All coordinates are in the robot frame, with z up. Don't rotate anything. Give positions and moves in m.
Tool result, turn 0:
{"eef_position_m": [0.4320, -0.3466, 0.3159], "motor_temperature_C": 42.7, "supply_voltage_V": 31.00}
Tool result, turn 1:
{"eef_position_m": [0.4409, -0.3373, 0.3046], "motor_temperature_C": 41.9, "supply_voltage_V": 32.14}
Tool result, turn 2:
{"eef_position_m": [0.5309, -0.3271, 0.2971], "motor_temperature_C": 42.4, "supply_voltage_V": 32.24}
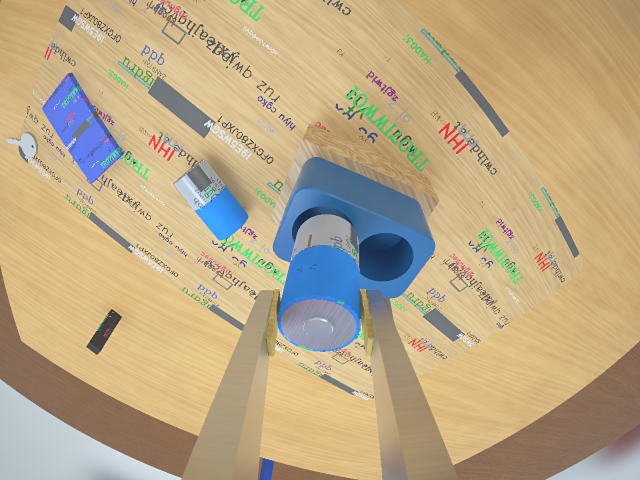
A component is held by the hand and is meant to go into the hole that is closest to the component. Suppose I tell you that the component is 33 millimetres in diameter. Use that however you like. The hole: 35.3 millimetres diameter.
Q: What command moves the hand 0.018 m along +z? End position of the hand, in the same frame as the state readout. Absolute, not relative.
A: [0.5309, -0.3271, 0.3151]

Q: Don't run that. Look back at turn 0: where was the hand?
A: [0.4320, -0.3466, 0.3159]

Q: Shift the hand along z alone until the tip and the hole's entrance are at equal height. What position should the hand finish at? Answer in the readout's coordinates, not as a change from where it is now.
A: [0.5309, -0.3271, 0.2879]
